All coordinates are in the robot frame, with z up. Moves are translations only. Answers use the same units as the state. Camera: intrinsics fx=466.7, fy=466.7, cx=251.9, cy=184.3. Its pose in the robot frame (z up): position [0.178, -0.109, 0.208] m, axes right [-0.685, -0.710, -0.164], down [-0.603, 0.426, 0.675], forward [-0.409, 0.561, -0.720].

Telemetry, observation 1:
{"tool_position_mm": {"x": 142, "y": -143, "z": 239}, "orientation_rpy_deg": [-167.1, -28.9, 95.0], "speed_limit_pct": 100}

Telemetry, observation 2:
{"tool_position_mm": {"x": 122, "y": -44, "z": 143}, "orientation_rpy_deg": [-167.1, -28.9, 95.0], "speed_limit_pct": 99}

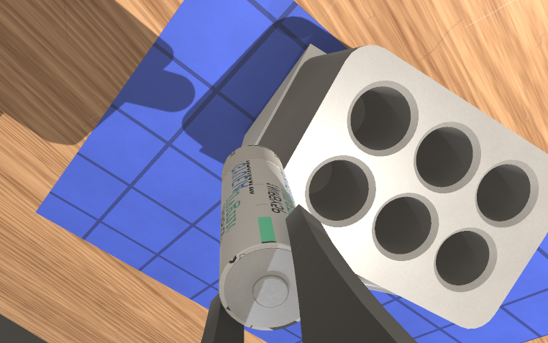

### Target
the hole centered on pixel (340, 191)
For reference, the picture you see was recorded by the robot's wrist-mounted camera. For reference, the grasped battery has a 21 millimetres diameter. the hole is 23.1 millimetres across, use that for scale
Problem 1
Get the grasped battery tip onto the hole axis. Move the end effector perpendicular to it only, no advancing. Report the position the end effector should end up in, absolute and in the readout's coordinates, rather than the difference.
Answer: {"x": 92, "y": -61, "z": 138}
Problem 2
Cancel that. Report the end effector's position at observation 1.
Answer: {"x": 142, "y": -143, "z": 239}
